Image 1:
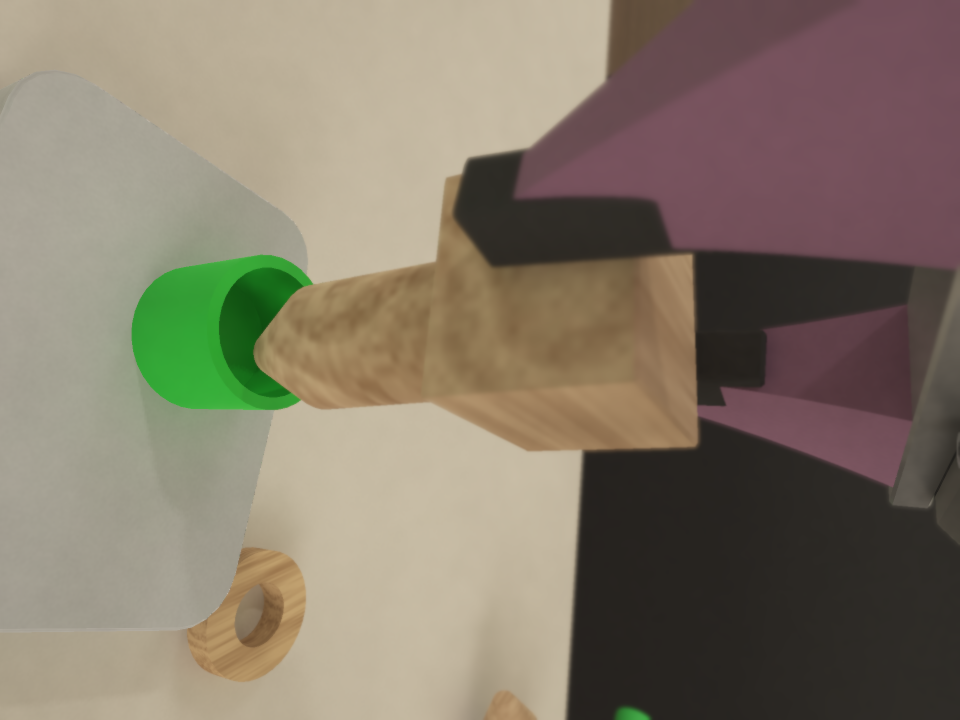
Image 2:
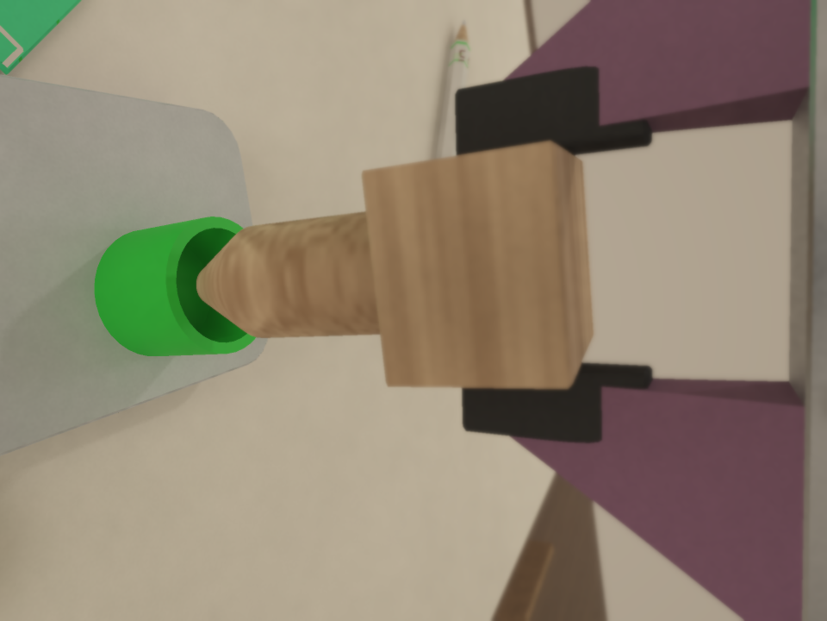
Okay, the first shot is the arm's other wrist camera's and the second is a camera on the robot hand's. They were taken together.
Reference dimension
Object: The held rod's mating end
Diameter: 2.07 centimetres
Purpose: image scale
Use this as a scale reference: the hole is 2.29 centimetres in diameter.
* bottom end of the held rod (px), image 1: x=268, y=354
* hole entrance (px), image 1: x=274, y=332
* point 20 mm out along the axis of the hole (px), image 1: x=360, y=326
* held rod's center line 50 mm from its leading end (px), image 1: x=532, y=320
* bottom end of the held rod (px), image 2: x=209, y=285
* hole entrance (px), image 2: x=224, y=285
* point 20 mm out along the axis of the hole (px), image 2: x=303, y=276
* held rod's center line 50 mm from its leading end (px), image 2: x=454, y=267
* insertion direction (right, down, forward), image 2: [-0.88, 0.06, 0.46]
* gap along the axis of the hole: 0 mm
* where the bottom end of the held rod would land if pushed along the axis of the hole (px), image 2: x=207, y=286
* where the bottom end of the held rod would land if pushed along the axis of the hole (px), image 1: x=266, y=354
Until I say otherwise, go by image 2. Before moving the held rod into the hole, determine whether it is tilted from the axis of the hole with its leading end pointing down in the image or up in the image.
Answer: up
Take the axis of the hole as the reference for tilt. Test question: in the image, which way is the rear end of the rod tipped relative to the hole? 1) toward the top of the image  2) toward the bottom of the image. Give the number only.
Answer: 2
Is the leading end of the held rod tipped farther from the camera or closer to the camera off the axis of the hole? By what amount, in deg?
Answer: closer, 4.4°
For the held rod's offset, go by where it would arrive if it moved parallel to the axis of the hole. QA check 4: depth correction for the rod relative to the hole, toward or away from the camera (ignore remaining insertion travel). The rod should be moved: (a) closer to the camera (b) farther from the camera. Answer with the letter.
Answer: b
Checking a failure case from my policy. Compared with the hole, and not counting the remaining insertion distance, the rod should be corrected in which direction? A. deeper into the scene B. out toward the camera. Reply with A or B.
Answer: A
